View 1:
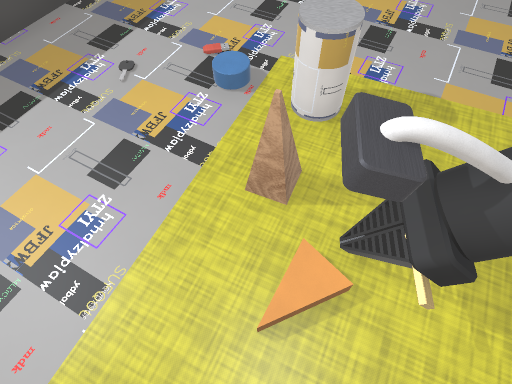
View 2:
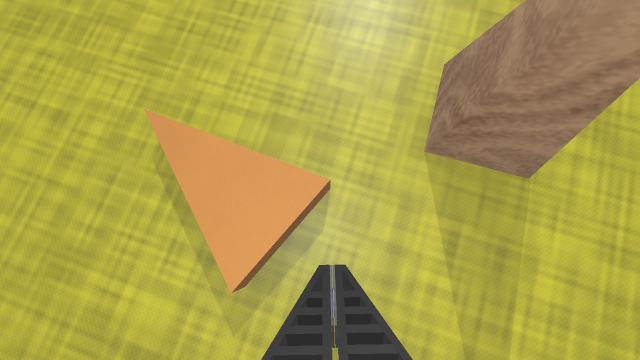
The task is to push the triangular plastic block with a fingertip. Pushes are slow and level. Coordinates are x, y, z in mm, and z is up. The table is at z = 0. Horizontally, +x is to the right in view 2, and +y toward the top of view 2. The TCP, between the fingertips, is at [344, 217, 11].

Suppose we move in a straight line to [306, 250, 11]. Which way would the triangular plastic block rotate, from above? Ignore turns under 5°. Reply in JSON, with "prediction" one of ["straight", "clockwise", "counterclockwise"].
{"prediction": "straight"}
